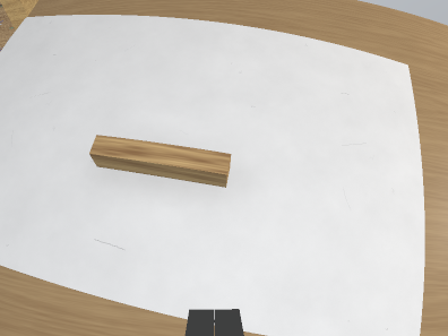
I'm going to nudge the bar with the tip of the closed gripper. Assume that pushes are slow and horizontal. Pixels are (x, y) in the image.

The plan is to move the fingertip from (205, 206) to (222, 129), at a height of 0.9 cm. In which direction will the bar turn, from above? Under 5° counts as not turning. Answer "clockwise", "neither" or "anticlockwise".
anticlockwise
